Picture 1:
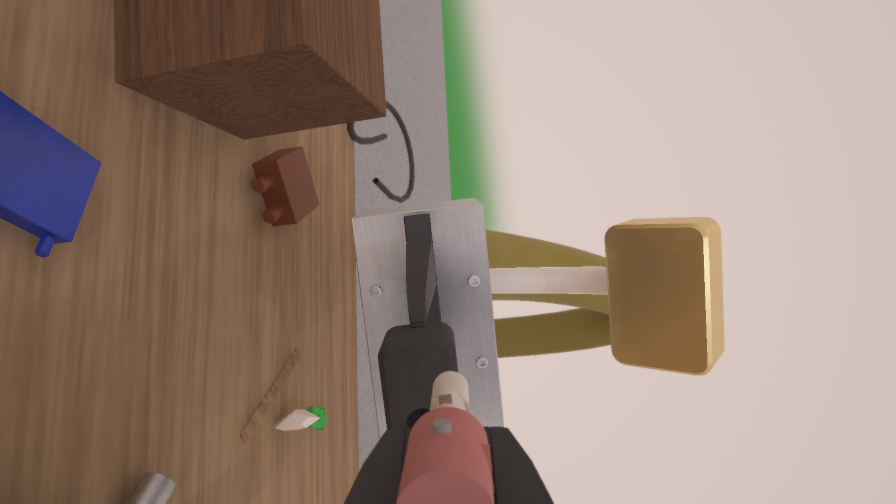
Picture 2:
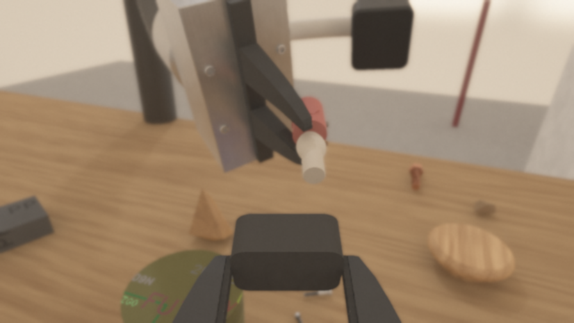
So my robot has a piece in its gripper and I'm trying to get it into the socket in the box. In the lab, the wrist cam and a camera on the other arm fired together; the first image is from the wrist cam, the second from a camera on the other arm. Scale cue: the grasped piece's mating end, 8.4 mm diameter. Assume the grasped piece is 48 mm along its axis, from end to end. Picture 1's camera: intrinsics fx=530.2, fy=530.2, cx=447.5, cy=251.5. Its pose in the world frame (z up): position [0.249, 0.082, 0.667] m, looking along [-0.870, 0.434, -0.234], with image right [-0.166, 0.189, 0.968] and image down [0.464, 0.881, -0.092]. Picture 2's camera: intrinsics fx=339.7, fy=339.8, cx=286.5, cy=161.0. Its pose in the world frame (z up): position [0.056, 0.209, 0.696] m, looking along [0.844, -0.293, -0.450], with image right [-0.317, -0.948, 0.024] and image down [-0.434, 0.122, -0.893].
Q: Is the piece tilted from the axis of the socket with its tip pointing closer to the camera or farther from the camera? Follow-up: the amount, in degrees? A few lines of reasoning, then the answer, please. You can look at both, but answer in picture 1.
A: If it were straight, the piece would be seen about 22° from end-on
It's seen about 23° from end-on
Its tail end leans 23 - 22 = 1° farther from the camera, so its tip points closer to the camera
Answer: closer, 1 degree
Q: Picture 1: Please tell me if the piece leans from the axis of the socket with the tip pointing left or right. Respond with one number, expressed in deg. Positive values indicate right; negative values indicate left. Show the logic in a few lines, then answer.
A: Tip at [450, 387]
30 mm back along its center line: [447, 453]
If it were straight, that would be at [452, 453]
The difference has a component of 5.1 px left
At about 5.54 px/mm, that's 5.1 / 5.54 = 0.9 mm
Its tail end leans asin(0.9 / 30) = 2° that way, so its tip points right
Answer: 2
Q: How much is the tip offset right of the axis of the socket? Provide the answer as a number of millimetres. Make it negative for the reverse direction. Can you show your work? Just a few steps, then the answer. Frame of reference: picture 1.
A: Tip at [450, 387], socket at [423, 425]
Gap along the axis ≈ 18.0 mm
Pushed straight in, it lands at [449, 361]
Its miss has a component of 24.6 px right
Scale that way ≈ 3.67 px/mm
Offset = 24.6 / 3.67 = 6.7 mm
Answer: 6.7
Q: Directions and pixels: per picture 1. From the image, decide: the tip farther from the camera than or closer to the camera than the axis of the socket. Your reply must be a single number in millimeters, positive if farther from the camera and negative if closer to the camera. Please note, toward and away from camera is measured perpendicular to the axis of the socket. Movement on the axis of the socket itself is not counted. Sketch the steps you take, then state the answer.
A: Picture 1: tip at [450, 387], socket at [423, 425]
Picture 2: tip at [314, 175], socket at [264, 231]
Let g be the gap along the axis, d the offset away from picture 1's camera, and s the offset to the right in picture 1
s ≈ 6.7 mm
In picture 1 it looks -9.1 mm out along the axis: 0.44 g + 0.89 d - 0.04 s = -9.1
In picture 2 it looks 20.8 mm out along the axis: 0.78 g - 0.14 d + 0.61 s = 20.8
Solving: g = 18.0 mm, d = -18.8 mm
Answer: -18.8
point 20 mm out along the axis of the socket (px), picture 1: [419, 465]
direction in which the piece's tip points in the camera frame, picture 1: [0.02, -0.15, 0.99]
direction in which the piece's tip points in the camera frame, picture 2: [0.00, 0.62, -0.79]
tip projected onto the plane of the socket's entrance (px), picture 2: [317, 213]
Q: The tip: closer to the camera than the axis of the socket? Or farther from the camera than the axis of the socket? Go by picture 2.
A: closer
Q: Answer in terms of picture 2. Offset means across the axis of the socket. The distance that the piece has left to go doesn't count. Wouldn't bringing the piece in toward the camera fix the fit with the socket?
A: No
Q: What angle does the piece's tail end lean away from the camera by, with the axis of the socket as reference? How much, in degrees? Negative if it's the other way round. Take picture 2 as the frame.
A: 2
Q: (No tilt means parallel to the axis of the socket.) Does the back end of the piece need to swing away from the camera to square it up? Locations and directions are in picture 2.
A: No
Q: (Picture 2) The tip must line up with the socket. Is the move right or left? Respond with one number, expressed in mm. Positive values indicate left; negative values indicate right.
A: 17.8
